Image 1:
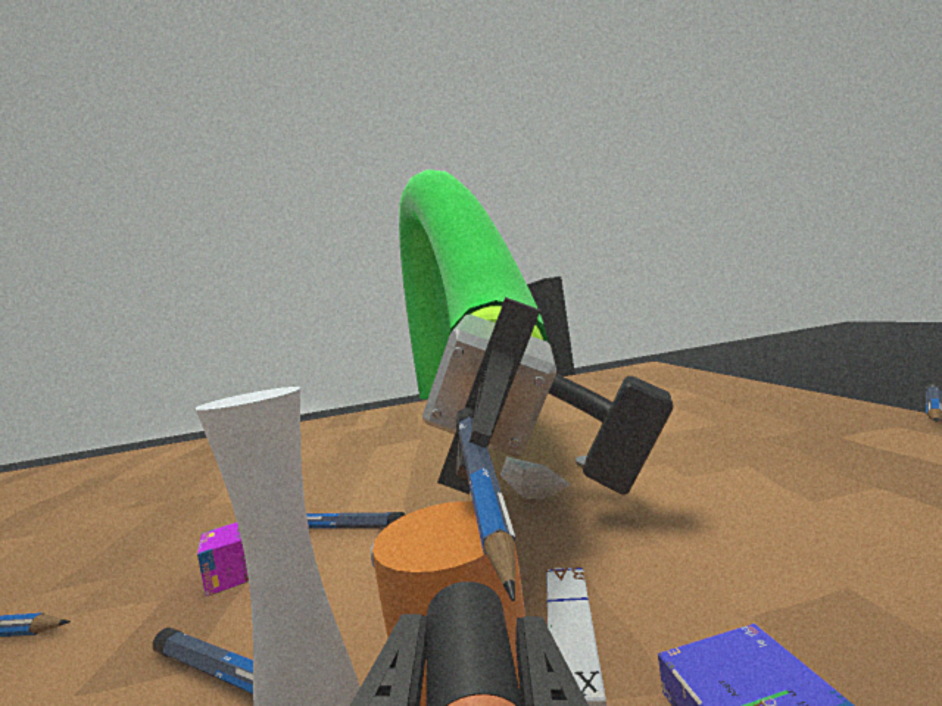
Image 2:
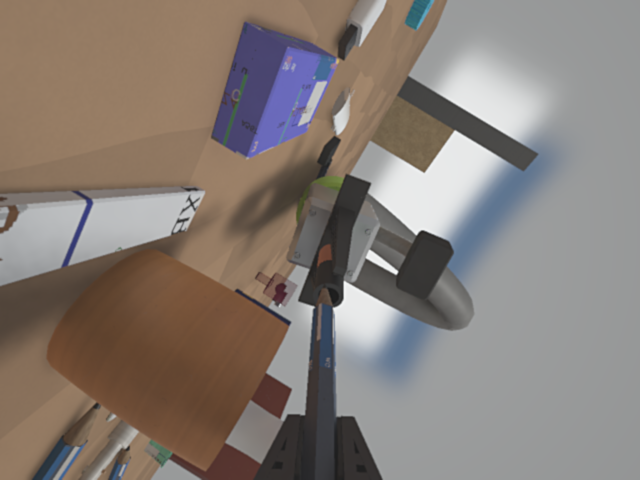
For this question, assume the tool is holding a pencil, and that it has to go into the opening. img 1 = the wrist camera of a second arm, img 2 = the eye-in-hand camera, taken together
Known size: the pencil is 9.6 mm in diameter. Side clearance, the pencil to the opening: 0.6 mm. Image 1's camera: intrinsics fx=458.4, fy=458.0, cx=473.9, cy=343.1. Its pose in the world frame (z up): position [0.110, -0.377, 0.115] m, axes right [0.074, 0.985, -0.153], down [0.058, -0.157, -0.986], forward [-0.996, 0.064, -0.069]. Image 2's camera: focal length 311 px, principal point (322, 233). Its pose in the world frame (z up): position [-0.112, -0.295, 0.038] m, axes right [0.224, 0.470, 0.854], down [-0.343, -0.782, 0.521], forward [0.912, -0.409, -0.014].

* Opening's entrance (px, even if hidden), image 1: (464, 613)
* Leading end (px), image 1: (513, 600)
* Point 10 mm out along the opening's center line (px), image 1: (461, 578)
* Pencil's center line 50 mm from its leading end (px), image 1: (481, 476)
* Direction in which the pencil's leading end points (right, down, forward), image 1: [0.13, 0.29, -0.95]
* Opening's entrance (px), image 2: (328, 296)
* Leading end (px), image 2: (324, 284)
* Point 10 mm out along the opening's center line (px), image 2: (327, 309)
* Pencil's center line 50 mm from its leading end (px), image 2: (321, 382)
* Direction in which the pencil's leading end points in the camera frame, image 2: [0.02, -0.47, 0.88]
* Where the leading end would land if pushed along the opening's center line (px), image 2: (325, 274)
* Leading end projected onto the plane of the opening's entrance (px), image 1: (520, 632)
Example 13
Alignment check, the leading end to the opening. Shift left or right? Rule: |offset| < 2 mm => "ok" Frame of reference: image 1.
Left
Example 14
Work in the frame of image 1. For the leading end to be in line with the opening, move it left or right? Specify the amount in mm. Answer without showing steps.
Left, 10.7 mm
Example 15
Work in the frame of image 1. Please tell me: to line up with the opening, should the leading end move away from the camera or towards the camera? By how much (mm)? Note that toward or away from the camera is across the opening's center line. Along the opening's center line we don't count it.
Towards, 7.5 mm
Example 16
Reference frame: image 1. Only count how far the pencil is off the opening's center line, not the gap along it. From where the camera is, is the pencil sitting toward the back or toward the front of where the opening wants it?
back
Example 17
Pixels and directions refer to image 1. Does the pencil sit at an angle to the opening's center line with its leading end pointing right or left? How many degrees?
Right, 1°
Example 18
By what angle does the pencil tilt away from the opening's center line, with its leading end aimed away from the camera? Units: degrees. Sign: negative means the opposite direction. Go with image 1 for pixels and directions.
3
